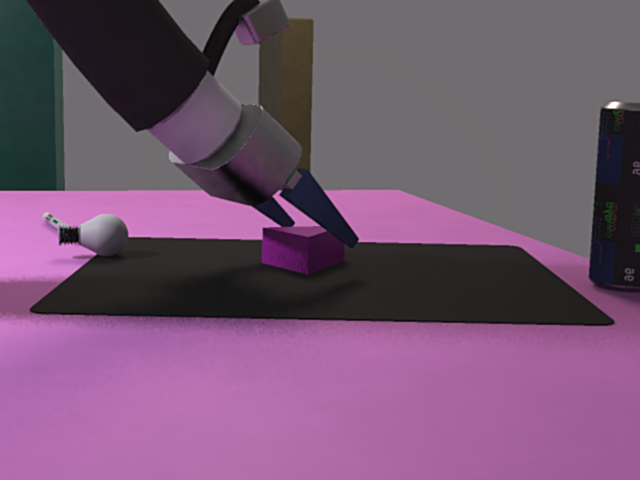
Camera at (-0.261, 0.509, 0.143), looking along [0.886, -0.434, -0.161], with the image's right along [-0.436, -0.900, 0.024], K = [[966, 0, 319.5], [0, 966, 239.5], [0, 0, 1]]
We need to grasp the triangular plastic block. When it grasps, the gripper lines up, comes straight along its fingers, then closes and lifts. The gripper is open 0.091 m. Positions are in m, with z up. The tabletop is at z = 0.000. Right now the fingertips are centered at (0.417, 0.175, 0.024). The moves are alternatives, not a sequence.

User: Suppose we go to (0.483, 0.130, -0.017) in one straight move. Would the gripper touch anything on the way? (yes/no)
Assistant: yes

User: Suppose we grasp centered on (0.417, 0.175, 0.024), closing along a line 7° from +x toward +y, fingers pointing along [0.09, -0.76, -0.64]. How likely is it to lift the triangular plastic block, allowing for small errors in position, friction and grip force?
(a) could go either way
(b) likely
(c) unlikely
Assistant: c

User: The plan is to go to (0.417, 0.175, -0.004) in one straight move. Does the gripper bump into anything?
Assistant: Yes.

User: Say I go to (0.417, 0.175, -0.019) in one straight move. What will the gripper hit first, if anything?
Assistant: The table
